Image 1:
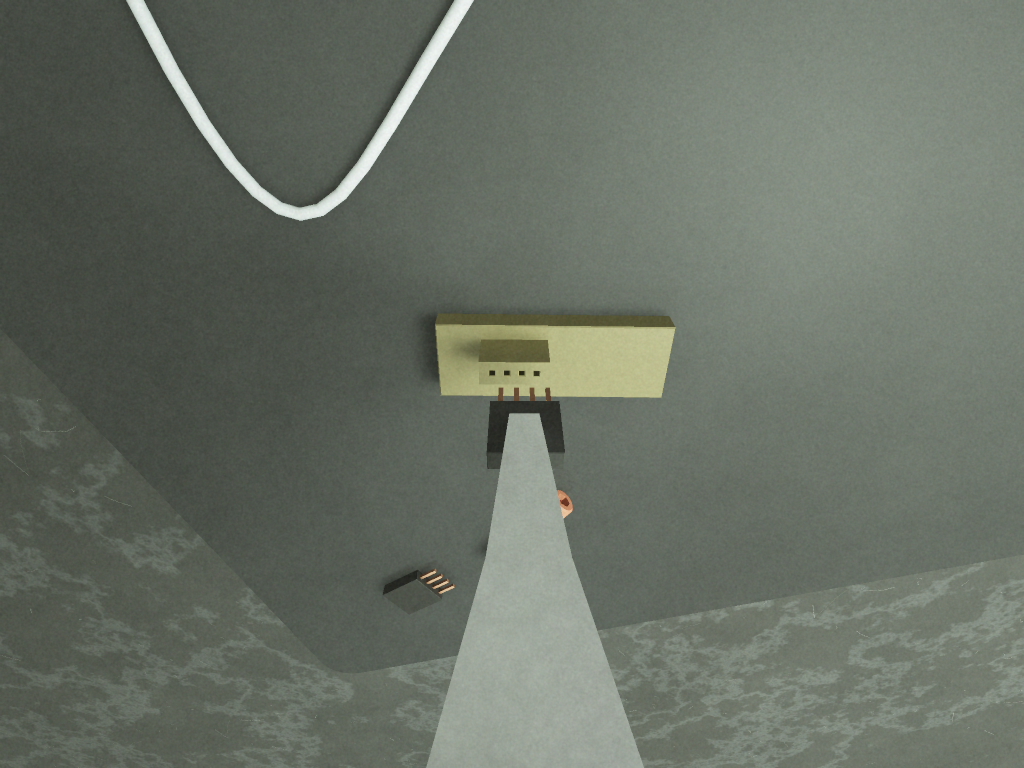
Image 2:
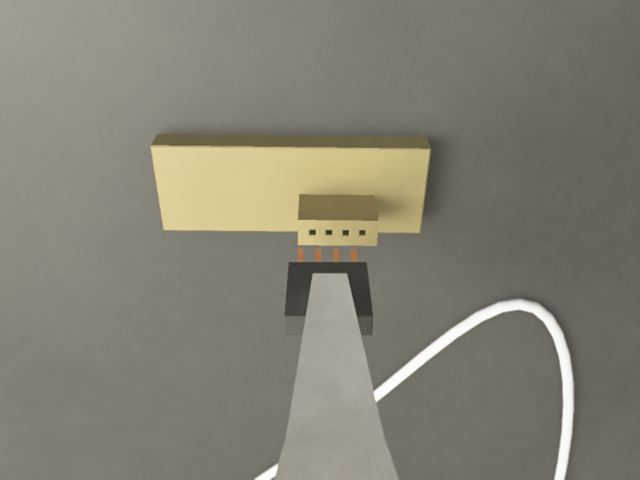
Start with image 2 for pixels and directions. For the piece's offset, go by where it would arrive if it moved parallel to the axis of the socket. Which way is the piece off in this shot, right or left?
It's off to the left.
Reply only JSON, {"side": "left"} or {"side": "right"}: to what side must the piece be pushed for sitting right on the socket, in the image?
{"side": "right"}
